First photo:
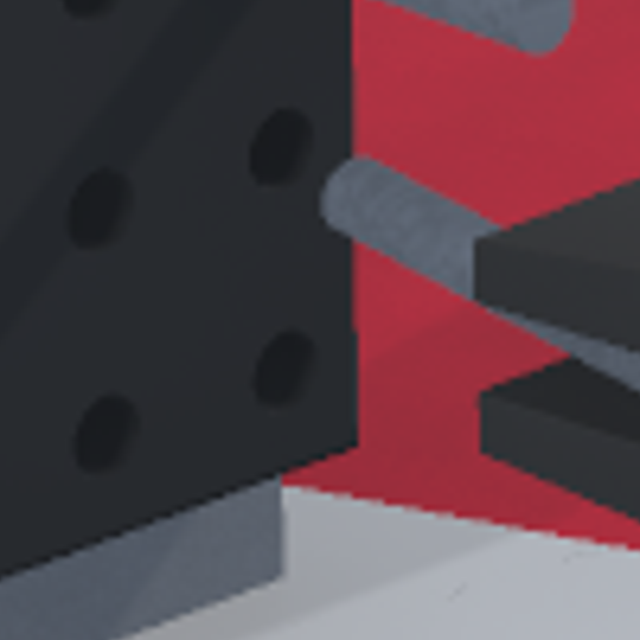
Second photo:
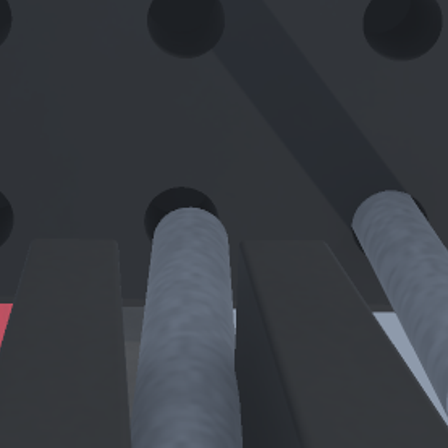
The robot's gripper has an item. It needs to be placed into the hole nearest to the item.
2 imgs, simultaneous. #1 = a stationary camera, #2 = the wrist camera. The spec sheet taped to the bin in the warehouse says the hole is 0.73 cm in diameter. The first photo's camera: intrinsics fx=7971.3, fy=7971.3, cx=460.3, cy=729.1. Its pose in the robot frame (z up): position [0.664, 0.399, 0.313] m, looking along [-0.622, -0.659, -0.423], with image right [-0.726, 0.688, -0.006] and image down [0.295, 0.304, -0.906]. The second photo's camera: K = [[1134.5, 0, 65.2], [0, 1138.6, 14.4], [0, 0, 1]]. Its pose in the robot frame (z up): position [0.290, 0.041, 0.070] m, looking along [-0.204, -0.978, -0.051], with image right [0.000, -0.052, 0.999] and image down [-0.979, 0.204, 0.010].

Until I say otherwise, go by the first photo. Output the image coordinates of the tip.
(353, 193)
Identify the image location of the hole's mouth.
(281, 149)
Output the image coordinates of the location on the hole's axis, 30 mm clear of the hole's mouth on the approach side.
(531, 244)
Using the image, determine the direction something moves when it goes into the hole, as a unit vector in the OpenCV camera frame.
[-0.69, -0.30, 0.66]
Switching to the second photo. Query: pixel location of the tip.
(190, 243)
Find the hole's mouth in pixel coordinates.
(181, 222)
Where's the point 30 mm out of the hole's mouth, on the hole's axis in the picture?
(201, 383)
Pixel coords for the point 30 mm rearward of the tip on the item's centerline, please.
(186, 412)
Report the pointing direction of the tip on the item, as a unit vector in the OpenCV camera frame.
[0.12, -0.14, 0.98]
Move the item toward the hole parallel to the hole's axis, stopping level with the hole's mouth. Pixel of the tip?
(183, 194)
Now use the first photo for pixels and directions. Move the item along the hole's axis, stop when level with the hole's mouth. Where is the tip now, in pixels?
(256, 156)
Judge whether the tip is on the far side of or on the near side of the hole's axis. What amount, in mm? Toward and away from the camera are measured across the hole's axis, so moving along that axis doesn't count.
Near side, 2.6 mm
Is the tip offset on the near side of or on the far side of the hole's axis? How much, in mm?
Near side, 2.6 mm
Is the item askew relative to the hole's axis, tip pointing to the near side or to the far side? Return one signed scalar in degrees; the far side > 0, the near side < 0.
+1
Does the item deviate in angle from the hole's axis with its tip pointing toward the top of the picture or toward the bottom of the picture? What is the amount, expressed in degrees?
Up, 5 degrees
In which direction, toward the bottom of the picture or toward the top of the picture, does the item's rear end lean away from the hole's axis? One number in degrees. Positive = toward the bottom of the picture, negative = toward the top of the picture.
+5
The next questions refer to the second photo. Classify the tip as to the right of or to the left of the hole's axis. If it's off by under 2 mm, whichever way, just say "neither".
neither
